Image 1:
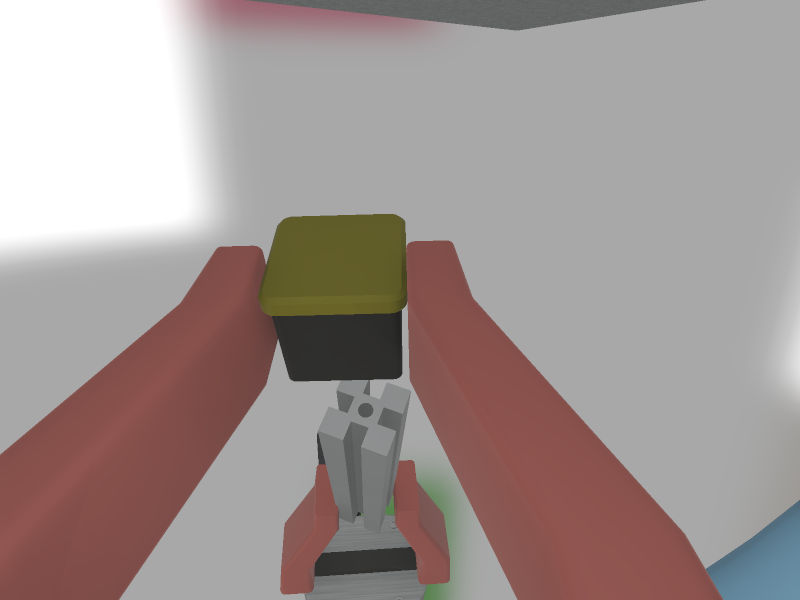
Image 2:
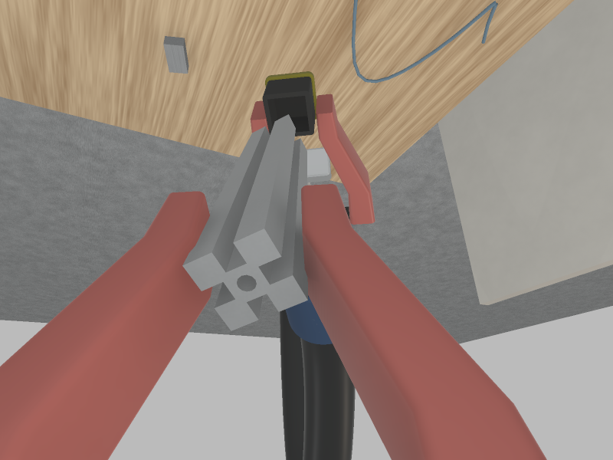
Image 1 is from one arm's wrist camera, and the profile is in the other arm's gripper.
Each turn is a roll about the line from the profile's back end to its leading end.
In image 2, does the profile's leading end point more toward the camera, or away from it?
away

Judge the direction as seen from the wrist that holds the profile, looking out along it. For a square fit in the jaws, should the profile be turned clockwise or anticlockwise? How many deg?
clockwise, 23°

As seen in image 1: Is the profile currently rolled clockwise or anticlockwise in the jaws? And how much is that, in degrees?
clockwise, 23°

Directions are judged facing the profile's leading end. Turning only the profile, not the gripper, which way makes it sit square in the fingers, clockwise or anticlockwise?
anticlockwise
